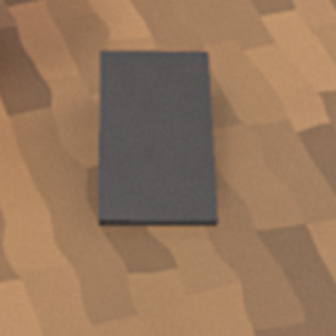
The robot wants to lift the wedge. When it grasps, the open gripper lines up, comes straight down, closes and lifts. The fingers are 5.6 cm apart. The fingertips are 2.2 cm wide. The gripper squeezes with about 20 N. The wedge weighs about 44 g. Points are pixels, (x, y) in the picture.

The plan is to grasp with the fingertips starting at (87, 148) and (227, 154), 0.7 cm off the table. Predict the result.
It's held firmly, and lifts cleanly.
